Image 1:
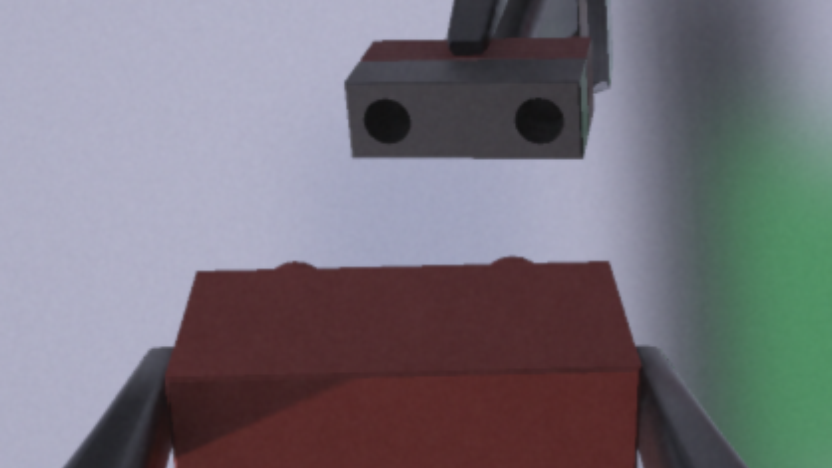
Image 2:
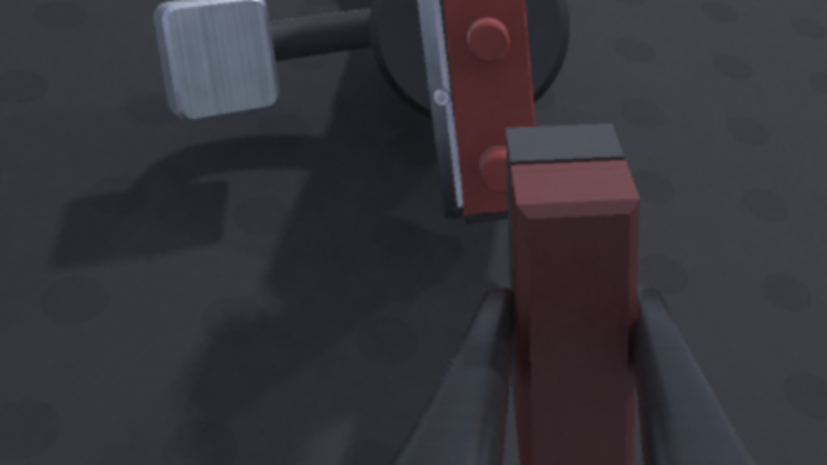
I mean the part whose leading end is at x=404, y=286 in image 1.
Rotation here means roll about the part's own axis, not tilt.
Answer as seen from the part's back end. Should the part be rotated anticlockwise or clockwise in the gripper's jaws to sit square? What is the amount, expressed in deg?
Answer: 1 degree clockwise
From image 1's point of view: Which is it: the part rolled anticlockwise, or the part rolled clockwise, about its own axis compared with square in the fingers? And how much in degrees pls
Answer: 1 degree anticlockwise
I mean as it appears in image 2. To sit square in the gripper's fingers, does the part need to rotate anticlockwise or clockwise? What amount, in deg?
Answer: 1 degree anticlockwise
